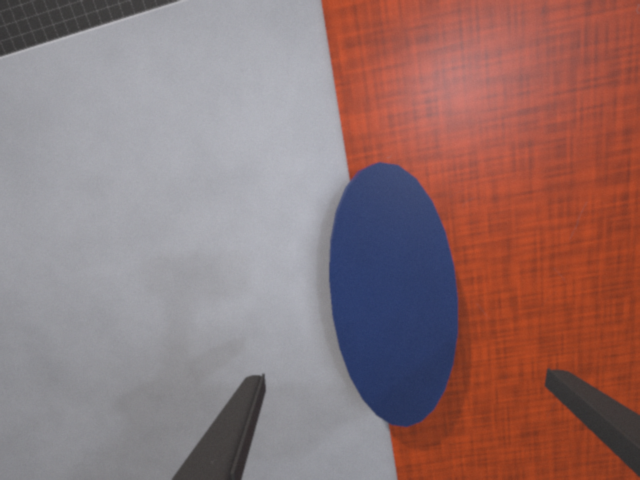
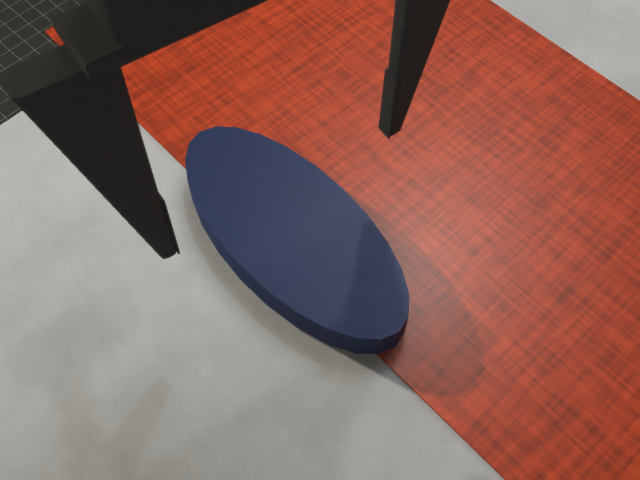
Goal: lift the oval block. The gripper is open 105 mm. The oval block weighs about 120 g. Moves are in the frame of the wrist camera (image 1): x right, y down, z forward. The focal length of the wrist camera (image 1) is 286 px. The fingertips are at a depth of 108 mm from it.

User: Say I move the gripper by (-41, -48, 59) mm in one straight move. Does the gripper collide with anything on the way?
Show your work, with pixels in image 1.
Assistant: Path of the gripper's tip: (403, 379) to (304, 248)
Height above the table: 61 mm to -6 mm
After 58 mm, a finger hits the oval block at (431, 284).
Answer: Yes.
